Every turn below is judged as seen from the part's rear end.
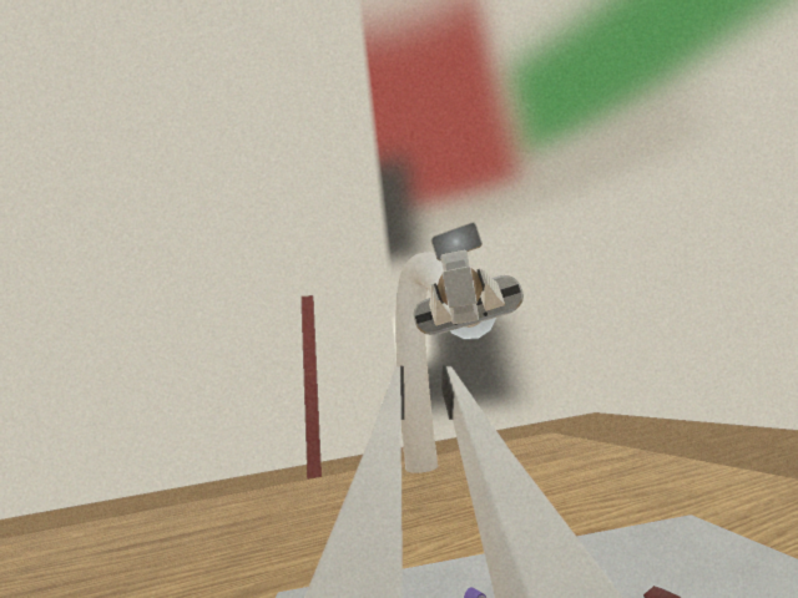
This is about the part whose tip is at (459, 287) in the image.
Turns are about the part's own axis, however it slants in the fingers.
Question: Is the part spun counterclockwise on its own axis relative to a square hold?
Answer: yes

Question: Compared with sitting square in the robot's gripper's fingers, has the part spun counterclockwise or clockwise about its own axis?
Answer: counterclockwise
